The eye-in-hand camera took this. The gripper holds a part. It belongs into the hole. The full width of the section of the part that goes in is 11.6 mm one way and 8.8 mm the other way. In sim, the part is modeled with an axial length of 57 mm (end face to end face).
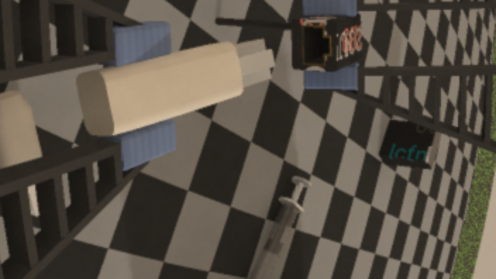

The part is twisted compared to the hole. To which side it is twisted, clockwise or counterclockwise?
Counterclockwise

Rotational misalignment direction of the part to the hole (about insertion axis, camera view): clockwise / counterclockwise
counterclockwise

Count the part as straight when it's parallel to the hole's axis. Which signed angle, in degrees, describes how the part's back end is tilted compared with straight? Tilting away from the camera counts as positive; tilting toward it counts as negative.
+10°

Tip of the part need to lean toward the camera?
No

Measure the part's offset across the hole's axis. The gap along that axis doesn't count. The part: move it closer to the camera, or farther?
Closer

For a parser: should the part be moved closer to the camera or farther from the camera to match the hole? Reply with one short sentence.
It should be moved closer to the camera.
